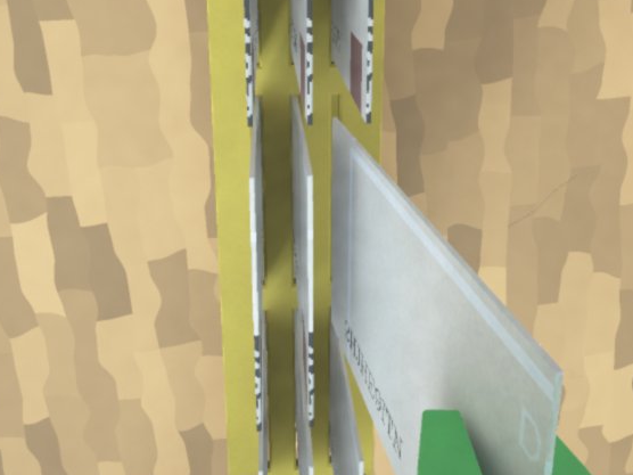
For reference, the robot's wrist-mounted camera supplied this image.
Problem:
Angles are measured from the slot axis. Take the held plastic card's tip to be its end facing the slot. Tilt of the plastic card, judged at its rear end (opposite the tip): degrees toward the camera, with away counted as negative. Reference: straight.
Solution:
-2°

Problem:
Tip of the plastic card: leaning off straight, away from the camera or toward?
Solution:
Toward

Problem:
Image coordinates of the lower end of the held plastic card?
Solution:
(333, 223)

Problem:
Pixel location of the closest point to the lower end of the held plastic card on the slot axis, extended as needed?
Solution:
(343, 225)

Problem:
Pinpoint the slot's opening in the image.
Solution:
(334, 192)

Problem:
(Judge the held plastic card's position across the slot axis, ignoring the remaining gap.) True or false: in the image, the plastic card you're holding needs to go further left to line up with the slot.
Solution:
False

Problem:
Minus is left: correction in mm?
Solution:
2.3 mm

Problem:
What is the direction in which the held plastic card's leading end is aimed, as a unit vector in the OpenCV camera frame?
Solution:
[-0.26, -0.24, 0.94]

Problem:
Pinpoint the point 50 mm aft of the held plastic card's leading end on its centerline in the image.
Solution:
(411, 362)

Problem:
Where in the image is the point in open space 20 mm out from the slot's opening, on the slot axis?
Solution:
(344, 227)

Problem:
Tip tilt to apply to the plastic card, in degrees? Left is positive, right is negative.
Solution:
-8°

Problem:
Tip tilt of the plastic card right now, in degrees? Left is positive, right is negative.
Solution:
+8°

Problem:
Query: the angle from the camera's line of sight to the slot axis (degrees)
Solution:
25°

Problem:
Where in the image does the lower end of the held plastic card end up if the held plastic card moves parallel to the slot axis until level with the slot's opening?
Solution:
(325, 190)

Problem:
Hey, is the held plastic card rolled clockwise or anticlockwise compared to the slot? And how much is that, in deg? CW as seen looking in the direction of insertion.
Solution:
0°

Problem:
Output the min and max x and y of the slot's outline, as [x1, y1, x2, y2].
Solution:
[330, 95, 339, 282]

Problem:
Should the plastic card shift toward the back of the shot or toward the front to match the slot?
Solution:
Toward the back
